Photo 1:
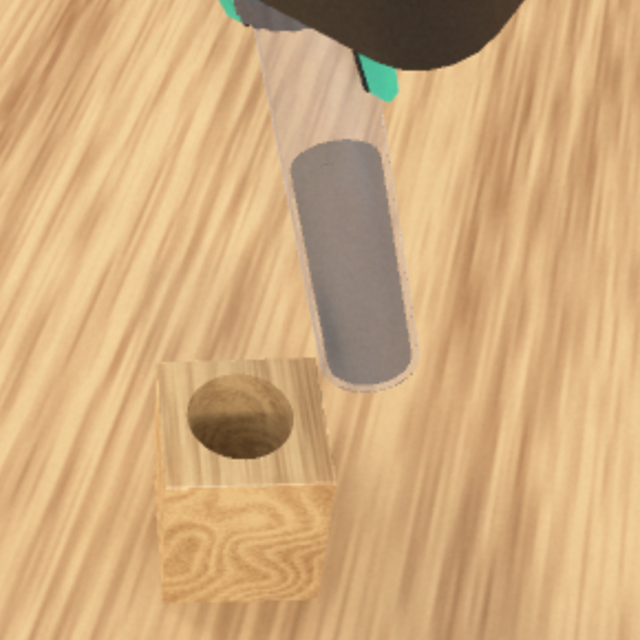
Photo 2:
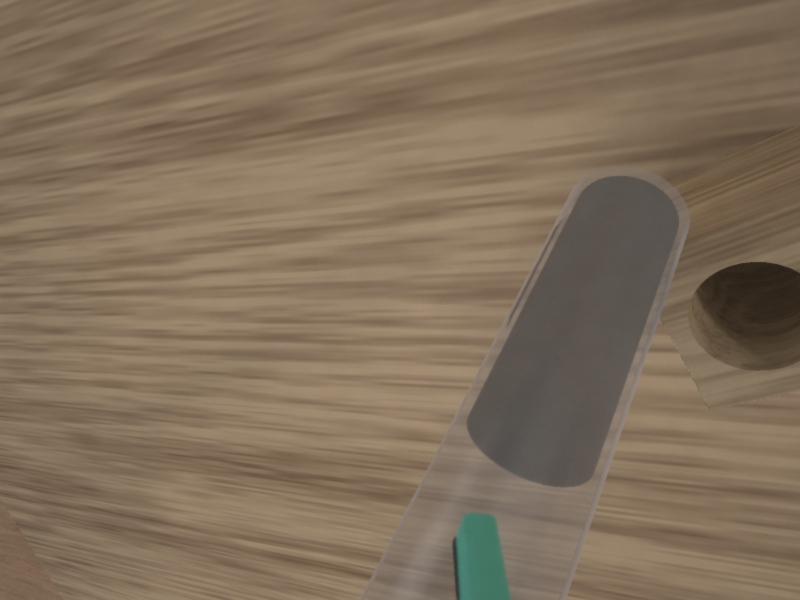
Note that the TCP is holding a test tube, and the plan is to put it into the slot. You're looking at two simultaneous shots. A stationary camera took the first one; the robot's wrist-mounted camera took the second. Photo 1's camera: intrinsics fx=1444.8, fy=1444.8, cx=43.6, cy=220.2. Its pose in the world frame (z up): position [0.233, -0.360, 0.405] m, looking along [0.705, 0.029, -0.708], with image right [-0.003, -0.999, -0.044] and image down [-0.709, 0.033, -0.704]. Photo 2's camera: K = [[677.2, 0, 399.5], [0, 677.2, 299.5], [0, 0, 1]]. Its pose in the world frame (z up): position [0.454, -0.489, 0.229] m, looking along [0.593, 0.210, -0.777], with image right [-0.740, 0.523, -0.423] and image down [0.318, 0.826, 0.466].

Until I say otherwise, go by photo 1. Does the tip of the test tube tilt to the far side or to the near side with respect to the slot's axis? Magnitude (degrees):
near side, 9 degrees
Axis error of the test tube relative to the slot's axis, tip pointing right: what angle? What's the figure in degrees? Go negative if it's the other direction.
15
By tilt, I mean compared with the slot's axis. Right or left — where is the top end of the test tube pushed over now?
It is pushed over to the left.
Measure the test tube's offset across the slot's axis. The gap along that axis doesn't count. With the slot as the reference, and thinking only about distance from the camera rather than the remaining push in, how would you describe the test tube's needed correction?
Closer to the camera
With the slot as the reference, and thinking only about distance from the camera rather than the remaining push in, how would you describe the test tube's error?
Further from the camera than the target
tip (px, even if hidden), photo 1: [370, 362]
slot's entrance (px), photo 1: [240, 415]
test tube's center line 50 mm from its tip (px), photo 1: [346, 224]
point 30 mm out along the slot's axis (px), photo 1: [245, 349]
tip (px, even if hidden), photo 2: [627, 213]
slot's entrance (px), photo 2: [755, 318]
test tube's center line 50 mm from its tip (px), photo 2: [562, 365]
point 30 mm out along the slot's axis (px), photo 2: [753, 386]
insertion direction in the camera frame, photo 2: [0.42, -0.47, 0.78]
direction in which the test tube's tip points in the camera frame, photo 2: [0.45, -0.68, 0.57]
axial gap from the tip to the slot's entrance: 5.4 mm
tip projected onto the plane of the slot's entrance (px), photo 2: [630, 205]
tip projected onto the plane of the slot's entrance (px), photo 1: [368, 373]
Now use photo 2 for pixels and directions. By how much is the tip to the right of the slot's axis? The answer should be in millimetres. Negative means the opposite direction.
-33.4
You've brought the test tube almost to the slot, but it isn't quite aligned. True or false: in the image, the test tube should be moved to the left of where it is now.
False
